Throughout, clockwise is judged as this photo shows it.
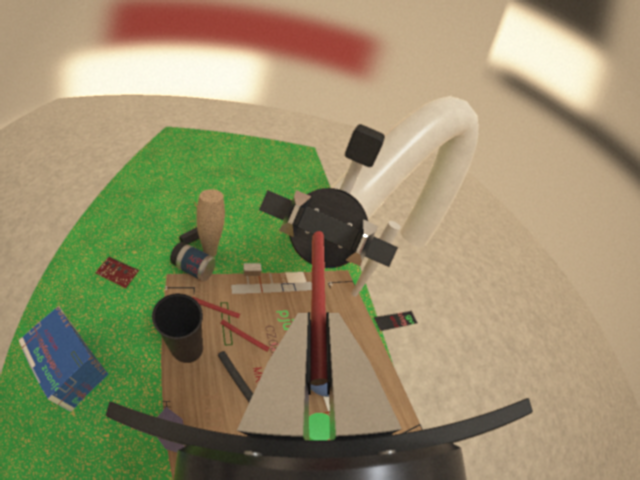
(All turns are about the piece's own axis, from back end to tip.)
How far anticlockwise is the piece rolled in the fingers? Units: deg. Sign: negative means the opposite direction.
-16

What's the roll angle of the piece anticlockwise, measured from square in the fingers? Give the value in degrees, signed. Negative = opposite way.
-16
